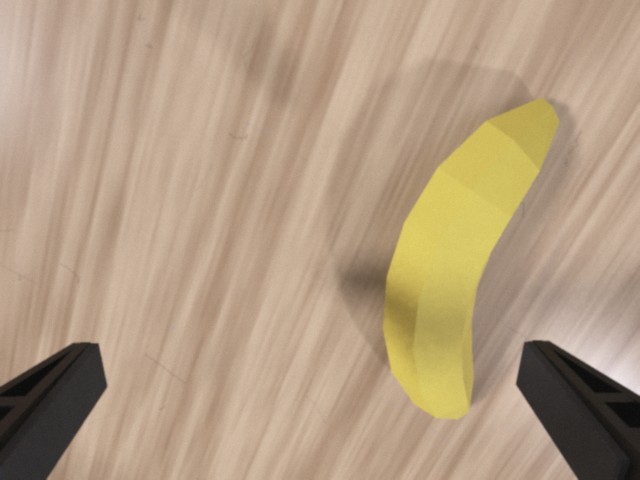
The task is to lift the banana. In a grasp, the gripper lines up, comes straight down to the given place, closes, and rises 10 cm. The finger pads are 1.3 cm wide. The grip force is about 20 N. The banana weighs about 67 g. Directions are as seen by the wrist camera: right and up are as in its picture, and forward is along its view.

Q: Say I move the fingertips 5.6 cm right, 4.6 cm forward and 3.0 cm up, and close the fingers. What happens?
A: It's held firmly, and lifts cleanly.

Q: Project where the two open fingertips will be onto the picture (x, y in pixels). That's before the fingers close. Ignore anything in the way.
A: [327, 242] and [618, 241]

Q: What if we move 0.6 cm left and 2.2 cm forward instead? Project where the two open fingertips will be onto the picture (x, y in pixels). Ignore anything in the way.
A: [120, 343] and [466, 342]
